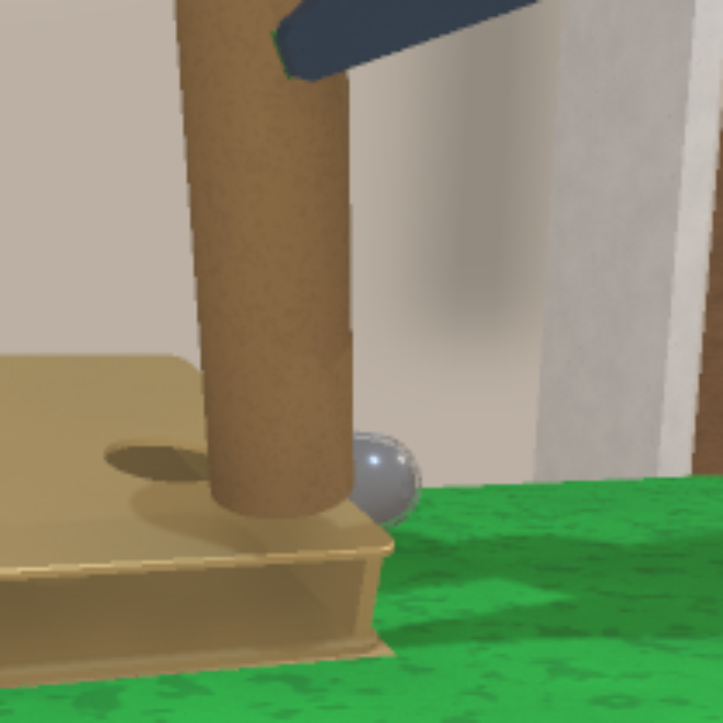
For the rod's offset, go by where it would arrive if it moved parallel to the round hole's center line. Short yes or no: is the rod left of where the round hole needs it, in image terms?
No

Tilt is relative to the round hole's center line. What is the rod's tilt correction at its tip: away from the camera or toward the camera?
The tip needs 6.3° toward the camera.

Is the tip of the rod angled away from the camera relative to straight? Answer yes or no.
yes

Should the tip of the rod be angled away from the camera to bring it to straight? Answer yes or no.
no

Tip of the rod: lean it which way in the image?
Left

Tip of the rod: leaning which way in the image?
Right

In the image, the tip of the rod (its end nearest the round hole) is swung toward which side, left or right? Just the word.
right

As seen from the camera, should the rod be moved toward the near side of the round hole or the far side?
far
